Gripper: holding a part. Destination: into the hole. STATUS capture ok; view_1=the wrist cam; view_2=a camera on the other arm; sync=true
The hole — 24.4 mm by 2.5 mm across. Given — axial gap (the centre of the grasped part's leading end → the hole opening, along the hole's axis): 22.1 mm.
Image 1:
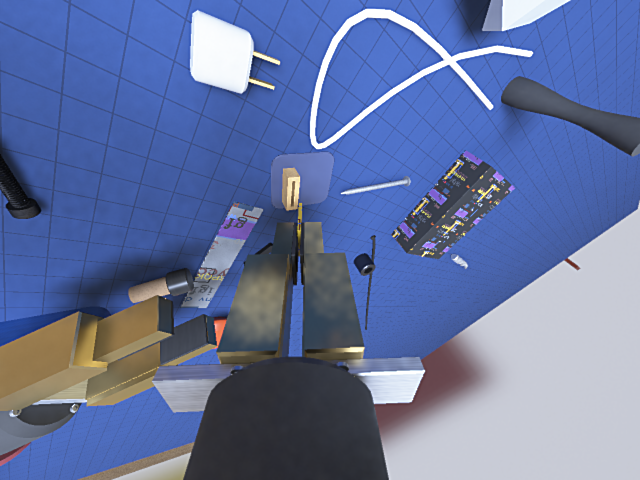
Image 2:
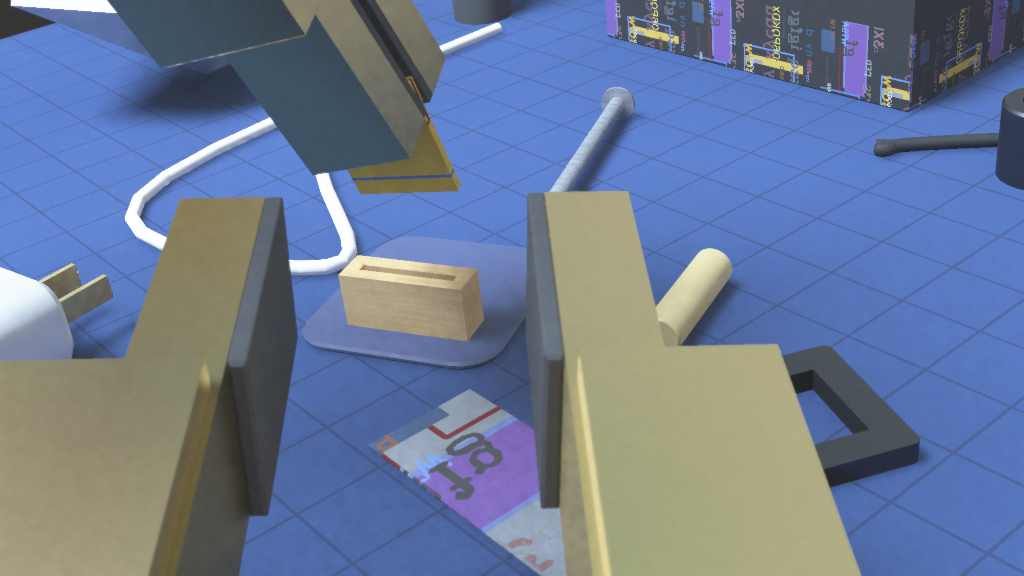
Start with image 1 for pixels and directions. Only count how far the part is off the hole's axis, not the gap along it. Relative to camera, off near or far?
Far
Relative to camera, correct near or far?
Near
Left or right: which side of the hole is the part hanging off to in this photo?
left
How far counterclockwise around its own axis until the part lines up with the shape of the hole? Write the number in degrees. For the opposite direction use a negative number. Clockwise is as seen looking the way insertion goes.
-5
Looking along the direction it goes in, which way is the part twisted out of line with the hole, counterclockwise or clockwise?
It's twisted 5° counterclockwise out of line.
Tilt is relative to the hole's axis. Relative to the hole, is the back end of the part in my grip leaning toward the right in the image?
No
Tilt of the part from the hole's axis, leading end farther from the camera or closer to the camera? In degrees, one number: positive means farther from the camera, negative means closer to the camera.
13
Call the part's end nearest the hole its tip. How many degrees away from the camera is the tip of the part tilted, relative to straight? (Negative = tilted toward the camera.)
13°
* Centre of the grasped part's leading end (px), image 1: [300, 216]
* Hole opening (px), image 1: [293, 194]
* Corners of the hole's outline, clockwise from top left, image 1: [292, 181], [295, 181], [293, 206], [290, 206]
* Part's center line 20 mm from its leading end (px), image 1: [300, 232]
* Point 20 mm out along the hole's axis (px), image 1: [301, 209]
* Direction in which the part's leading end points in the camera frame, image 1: [-0.03, -0.66, 0.75]
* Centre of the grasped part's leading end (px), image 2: [410, 189]
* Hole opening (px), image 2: [407, 272]
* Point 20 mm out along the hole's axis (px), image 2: [394, 195]
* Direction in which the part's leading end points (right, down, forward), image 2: [0.28, 0.63, 0.72]
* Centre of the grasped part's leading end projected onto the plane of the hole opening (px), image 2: [423, 276]
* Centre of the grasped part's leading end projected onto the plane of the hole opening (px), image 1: [291, 199]
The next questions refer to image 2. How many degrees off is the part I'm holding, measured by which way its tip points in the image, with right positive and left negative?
13°
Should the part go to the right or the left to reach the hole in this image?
The left
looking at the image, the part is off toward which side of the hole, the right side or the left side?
the right side
